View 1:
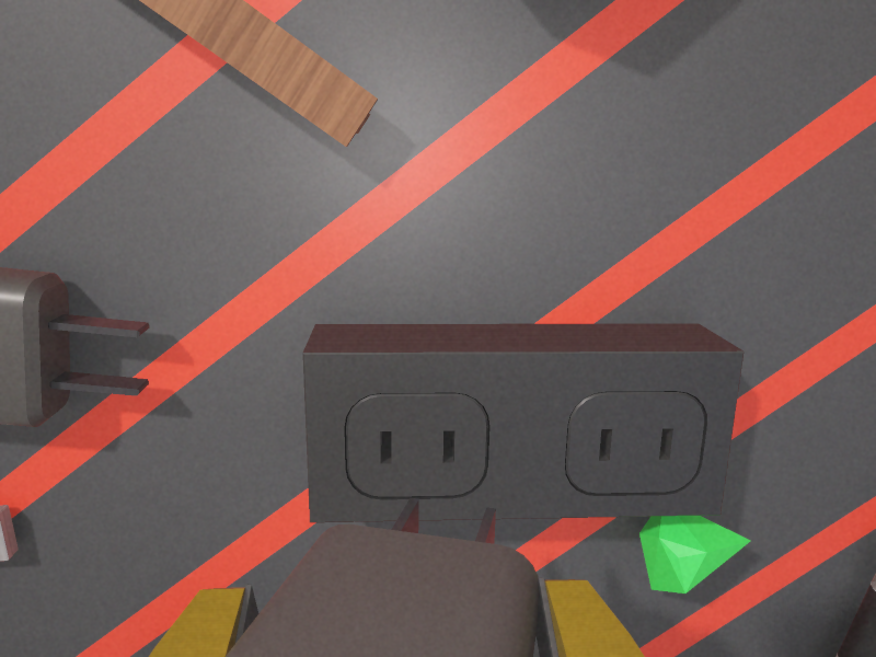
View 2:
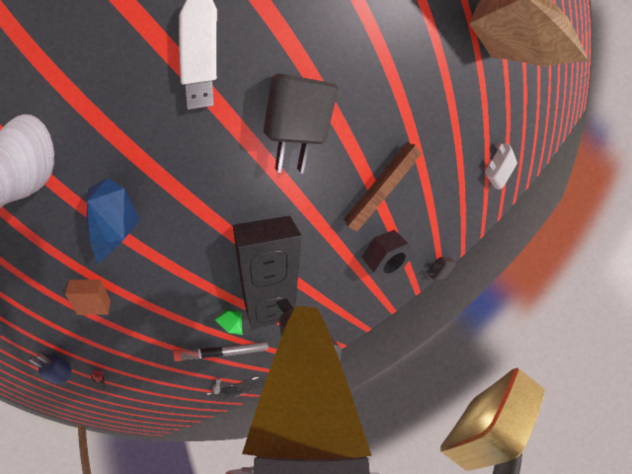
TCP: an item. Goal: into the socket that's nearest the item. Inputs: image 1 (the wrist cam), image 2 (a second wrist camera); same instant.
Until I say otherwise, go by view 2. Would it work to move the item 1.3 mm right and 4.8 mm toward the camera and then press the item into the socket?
No. Swing the item's back end 7° left and 15° away from the camera, pivoting on its tip. Then make that move, and push it straight in.
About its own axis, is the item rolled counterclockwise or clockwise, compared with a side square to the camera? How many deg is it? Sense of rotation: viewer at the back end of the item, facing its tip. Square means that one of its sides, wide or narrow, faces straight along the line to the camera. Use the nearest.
Clockwise, 19°
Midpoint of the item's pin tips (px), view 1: (452, 519)
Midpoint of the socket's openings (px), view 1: (417, 447)
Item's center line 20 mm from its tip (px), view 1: (422, 590)
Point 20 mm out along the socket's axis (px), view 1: (420, 497)
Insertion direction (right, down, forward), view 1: [-0.06, -0.27, 0.96]
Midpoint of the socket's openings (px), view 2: (269, 269)
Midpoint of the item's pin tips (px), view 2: (282, 309)
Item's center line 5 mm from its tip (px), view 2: (285, 314)
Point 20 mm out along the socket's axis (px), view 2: (278, 294)
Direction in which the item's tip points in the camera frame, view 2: [-0.46, -0.35, 0.82]
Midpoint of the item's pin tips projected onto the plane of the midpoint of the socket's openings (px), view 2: (269, 275)
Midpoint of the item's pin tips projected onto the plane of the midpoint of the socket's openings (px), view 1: (441, 447)
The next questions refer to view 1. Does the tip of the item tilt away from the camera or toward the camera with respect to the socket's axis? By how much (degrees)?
Away, 5°
